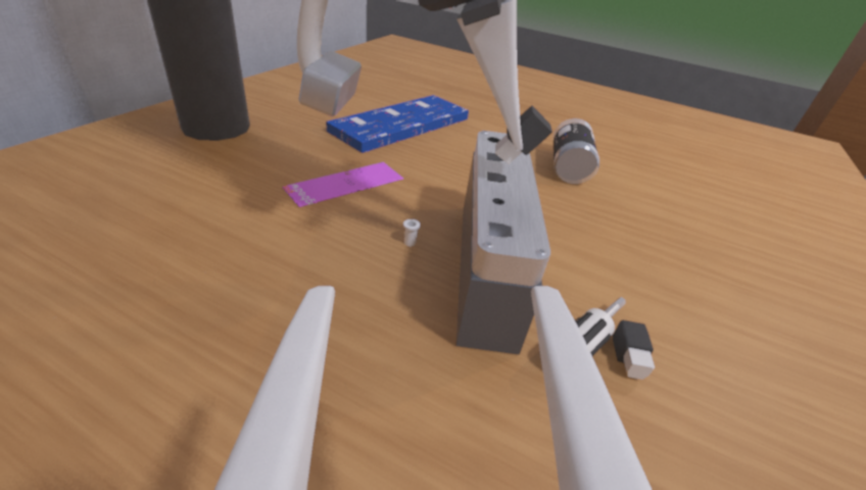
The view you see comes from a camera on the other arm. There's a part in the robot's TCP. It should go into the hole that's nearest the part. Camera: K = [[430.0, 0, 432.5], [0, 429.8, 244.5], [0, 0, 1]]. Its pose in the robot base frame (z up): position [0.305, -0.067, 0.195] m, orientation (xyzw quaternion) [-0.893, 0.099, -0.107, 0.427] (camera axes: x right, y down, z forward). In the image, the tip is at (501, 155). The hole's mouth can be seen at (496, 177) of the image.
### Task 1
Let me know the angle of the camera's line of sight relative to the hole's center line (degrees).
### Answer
62.4°
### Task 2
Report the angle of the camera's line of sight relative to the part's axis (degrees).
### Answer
74.4°
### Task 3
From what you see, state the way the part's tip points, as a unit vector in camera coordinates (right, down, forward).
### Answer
[-0.65, 0.57, 0.50]
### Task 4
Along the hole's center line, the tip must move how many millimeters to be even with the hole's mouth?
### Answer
17 mm
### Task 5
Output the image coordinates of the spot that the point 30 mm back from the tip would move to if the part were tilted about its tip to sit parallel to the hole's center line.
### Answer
(512, 110)
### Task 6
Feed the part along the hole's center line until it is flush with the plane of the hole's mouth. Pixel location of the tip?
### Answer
(496, 177)
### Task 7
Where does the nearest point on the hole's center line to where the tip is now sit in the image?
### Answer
(501, 155)
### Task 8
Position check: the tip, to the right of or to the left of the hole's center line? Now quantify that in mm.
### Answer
0 mm
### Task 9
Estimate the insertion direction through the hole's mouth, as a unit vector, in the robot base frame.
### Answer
[0.00, 0.00, -1.00]
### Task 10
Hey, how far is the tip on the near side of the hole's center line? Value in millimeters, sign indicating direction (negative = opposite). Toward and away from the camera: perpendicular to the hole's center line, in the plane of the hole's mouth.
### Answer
0
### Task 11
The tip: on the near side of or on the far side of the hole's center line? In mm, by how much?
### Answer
0 mm
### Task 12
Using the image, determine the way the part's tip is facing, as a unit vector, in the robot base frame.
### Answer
[-0.54, 0.20, -0.82]
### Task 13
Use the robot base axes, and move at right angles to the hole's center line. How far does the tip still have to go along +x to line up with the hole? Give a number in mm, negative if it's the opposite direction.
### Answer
0
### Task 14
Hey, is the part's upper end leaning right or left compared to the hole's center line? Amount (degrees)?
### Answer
Right, 34.4°
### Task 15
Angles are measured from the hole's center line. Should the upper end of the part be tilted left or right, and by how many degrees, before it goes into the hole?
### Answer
Left, 34.4 degrees
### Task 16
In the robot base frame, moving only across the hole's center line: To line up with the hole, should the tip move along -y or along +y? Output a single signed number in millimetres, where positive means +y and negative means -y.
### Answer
0
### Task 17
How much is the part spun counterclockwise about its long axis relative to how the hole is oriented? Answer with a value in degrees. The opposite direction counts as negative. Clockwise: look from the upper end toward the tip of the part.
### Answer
-3.6
